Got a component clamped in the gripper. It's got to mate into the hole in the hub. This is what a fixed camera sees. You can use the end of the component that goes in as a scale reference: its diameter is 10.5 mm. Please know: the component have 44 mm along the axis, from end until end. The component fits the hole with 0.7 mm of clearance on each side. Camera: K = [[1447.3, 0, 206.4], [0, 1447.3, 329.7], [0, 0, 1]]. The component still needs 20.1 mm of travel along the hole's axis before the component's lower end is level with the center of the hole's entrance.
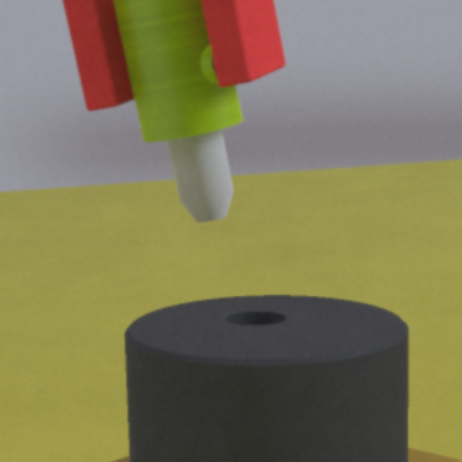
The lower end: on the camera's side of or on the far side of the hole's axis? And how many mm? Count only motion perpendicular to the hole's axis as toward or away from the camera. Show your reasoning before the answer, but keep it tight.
Lower end at x=211, y=218, hole at x=256, y=318
Gap along the axis ≈ 20.1 mm
Pushed straight in, it lands at x=214, y=320
Its miss has a component of 1.1 px towards the camera
Scale that way ≈ 1.18 px/mm
Offset = 1.1 / 1.18 = 0.9 mm
=> 0.9 mm to the camera's side
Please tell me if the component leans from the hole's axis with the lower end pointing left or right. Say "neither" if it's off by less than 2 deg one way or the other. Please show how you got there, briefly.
Lower end at x=211, y=218
30 mm back along its center line: x=179, y=62
If it were straight, that would be at x=207, y=59
The difference has a component of 27.8 px left
At about 5.35 px/mm, that's 27.8 / 5.35 = 5.2 mm
Its top leans asin(5.2 / 30) = 10° that way, so its lower end points right
=> right
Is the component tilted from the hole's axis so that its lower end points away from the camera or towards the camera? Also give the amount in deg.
0 deg
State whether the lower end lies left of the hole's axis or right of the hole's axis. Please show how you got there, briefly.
Lower end at x=211, y=218, hole at x=256, y=318
Gap along the axis ≈ 20.1 mm
Pushed straight in, it lands at x=214, y=320
Its miss has a component of 42.2 px left
Scale that way ≈ 5.12 px/mm
Offset = 42.2 / 5.12 = 8.2 mm
=> left
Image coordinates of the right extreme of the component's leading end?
x=226, y=215
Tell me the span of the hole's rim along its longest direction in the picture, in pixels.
61
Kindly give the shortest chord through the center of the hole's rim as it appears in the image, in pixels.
14
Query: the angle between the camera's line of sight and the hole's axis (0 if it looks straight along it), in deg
77
